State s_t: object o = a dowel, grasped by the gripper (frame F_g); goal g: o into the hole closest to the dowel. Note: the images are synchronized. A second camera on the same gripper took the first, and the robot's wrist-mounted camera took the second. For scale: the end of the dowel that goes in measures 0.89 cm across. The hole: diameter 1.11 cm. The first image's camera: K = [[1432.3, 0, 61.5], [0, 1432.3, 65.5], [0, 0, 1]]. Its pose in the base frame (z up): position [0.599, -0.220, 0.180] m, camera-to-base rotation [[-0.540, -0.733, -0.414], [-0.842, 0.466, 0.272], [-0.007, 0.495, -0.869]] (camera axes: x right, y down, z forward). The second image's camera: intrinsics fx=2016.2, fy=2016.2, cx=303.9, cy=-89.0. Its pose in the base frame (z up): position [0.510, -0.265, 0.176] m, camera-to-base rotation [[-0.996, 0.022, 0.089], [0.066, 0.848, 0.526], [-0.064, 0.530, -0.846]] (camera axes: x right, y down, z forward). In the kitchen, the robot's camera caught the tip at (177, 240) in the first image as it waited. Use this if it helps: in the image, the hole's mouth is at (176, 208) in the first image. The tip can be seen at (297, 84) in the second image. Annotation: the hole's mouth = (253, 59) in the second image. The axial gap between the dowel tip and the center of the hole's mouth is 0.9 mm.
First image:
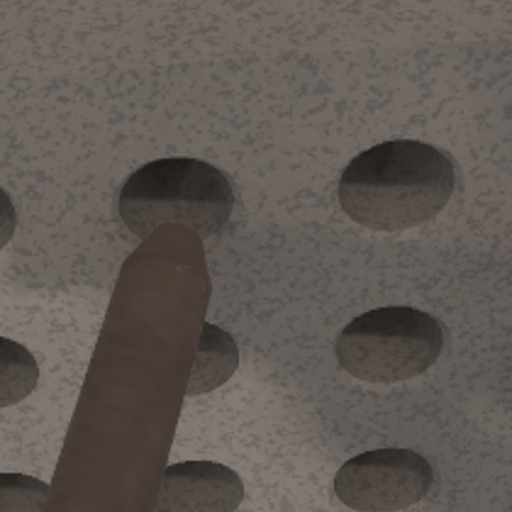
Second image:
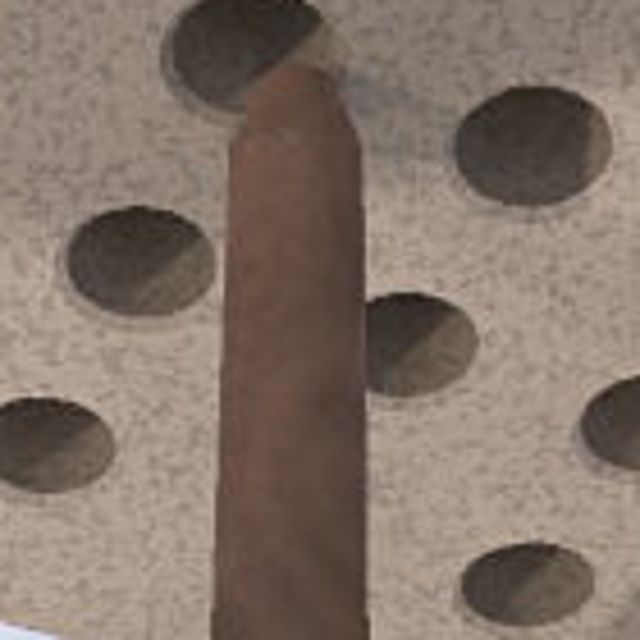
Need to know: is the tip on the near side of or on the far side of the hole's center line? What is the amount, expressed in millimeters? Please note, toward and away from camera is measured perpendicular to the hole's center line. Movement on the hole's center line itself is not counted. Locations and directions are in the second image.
Far side, 1.3 mm
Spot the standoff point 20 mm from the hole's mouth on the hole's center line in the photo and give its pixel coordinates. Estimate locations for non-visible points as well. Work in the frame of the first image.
(192, 359)
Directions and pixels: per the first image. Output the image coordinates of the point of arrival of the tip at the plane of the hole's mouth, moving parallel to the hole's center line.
(177, 234)
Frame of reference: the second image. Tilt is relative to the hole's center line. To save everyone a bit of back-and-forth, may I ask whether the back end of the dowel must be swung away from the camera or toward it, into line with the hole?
Toward
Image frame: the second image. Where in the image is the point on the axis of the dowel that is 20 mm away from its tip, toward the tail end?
(293, 359)
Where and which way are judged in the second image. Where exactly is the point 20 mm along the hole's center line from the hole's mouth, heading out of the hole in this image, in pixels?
(246, 269)
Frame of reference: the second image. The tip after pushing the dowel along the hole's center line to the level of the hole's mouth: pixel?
(297, 76)
